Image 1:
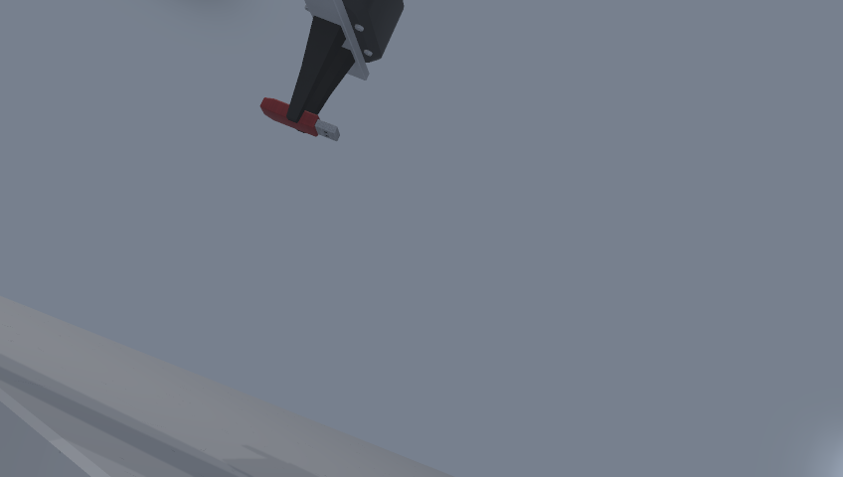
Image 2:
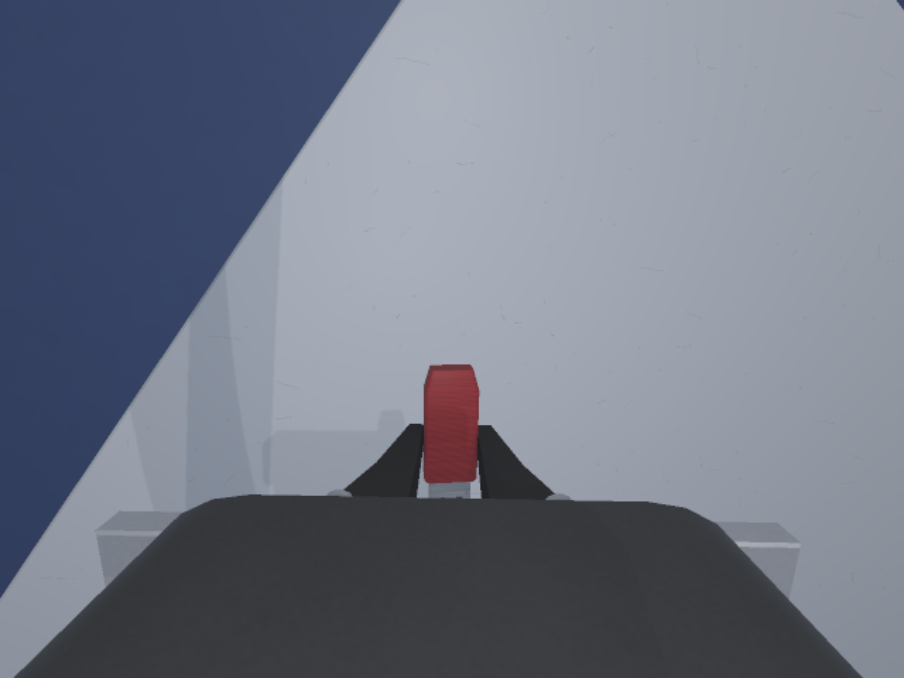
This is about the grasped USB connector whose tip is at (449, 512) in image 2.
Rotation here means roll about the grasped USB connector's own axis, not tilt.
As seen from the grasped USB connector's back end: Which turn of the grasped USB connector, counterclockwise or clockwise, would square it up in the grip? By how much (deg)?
clockwise, 7°
